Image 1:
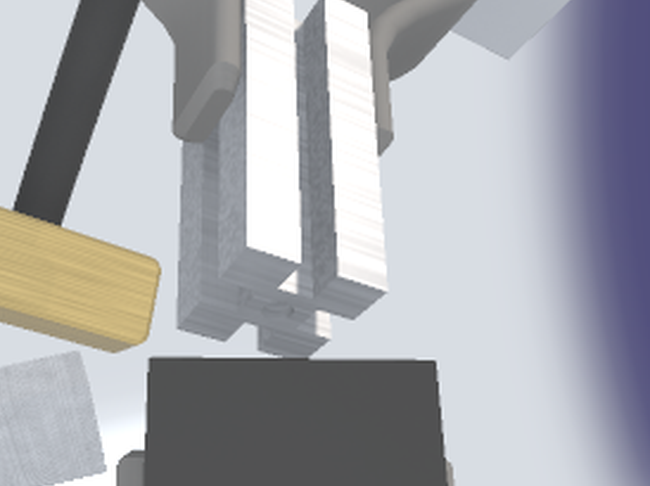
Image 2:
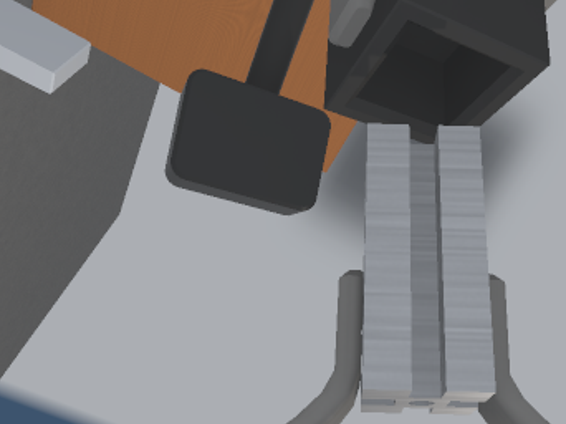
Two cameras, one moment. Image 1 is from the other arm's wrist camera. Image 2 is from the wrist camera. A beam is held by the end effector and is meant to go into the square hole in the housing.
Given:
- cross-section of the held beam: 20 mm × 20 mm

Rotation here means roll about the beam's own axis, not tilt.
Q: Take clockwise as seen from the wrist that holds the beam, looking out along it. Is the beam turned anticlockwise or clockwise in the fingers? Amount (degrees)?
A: clockwise, 1°
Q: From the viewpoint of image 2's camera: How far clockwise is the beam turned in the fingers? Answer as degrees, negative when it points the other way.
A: 1
